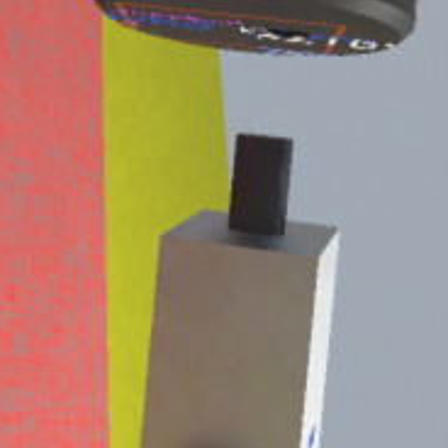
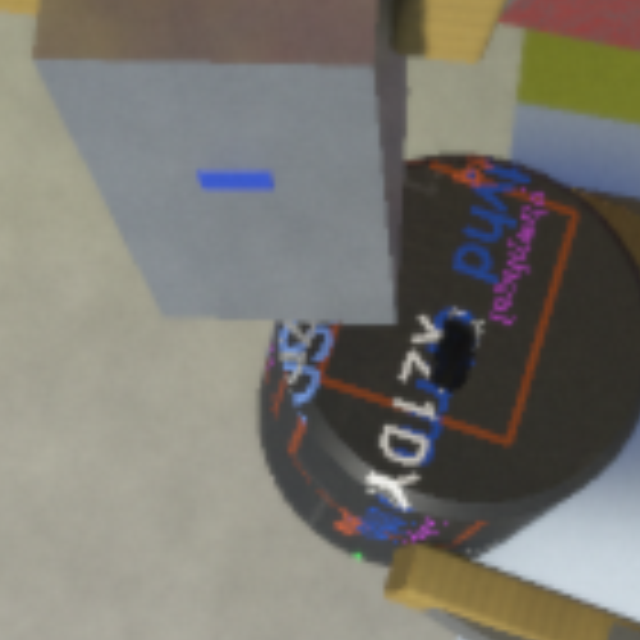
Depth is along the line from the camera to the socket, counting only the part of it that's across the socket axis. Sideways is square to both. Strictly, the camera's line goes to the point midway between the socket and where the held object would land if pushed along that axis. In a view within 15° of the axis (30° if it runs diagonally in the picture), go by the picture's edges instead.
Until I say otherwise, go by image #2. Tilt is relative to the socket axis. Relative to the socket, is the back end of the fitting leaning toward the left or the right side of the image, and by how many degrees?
Toward the left side, 10.2 degrees
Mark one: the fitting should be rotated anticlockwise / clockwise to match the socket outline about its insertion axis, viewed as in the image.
clockwise
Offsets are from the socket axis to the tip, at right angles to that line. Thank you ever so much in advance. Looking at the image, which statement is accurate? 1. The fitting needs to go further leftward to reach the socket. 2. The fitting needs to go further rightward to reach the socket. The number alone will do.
2
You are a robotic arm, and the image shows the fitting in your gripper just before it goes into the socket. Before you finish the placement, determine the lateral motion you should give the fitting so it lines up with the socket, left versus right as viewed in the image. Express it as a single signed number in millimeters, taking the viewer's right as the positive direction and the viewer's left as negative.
+17.8 mm
